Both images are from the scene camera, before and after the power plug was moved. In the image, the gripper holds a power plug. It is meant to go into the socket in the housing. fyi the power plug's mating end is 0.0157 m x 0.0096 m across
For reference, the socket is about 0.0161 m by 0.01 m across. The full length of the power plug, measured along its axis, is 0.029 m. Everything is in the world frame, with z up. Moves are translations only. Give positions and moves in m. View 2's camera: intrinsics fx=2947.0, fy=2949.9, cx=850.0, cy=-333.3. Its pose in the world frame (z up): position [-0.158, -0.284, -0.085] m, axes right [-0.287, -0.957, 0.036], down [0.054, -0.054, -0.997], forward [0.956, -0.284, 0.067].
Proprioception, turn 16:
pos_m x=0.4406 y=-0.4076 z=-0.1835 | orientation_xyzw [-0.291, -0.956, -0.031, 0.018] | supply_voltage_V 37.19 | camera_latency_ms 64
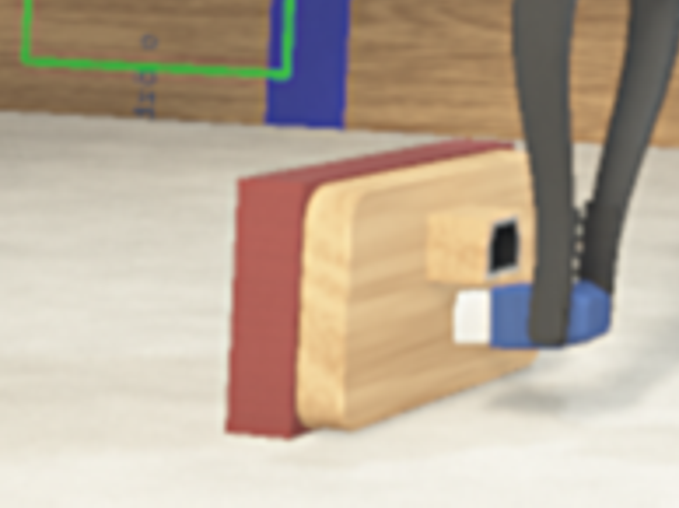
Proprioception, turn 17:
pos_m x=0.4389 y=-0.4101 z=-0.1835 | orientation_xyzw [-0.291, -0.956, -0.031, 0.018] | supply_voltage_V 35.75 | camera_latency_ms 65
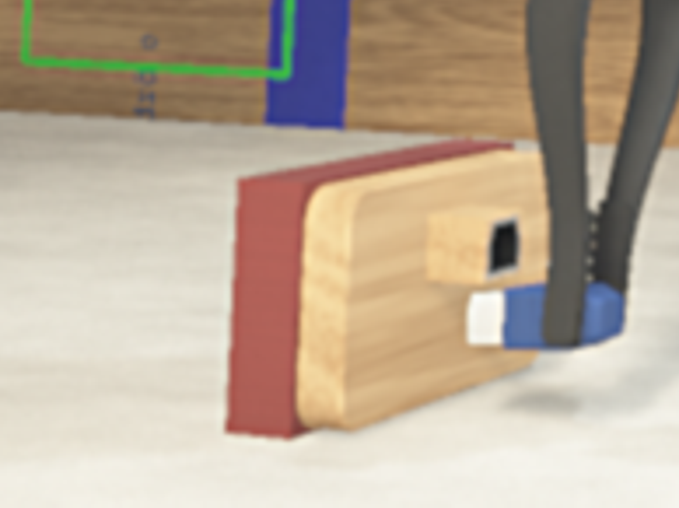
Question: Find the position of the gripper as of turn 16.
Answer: x=0.4406 y=-0.4076 z=-0.1835
